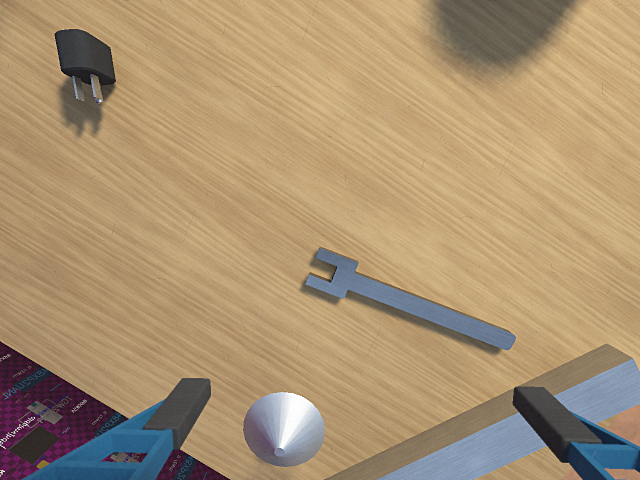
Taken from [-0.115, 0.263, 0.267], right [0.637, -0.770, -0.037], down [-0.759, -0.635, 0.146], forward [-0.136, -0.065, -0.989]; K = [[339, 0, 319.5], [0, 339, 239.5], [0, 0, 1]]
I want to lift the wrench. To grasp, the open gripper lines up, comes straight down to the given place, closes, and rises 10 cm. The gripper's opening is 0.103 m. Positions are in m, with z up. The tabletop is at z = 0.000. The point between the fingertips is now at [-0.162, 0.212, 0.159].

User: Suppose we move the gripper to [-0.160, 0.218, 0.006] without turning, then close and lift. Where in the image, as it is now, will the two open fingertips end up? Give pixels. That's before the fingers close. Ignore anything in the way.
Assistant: [275, 270] and [406, 272]

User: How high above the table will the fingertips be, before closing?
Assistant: 0.006 m

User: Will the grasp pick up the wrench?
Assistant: Yes

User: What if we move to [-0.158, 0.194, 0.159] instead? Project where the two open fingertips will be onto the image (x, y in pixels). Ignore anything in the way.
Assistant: [260, 412] and [560, 421]

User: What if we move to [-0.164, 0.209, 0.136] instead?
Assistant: [232, 364] and [483, 370]

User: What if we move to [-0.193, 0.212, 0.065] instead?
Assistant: [234, 336] and [397, 340]

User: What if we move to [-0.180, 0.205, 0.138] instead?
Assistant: [217, 399] and [466, 406]

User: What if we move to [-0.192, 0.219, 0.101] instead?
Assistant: [207, 355] and [402, 360]

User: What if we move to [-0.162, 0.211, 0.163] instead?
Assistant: [211, 396] and [521, 405]

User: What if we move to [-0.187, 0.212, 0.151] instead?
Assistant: [180, 421] and [453, 430]
